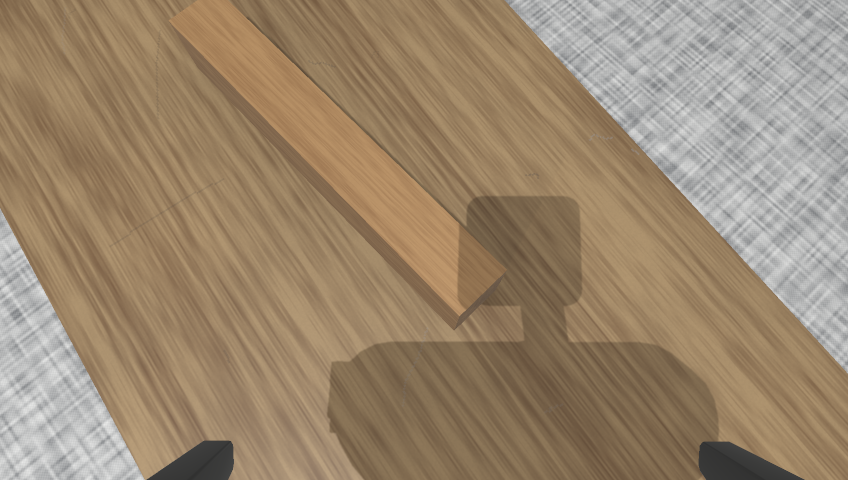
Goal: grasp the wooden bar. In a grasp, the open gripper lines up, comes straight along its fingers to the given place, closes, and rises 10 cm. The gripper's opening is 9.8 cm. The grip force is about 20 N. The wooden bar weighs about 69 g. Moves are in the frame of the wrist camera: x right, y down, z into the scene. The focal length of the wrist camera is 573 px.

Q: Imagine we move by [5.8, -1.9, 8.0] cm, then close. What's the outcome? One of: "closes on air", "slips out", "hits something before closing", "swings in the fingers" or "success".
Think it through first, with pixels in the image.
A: Open fingertips: [476, 315] and [755, 316]
Their height above the table: 2.1 cm
Way in: a finger hits the wooden bar at [461, 313].
Answer: hits something before closing

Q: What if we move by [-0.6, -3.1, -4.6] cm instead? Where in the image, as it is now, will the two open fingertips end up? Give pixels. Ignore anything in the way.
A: [67, 348] and [819, 350]
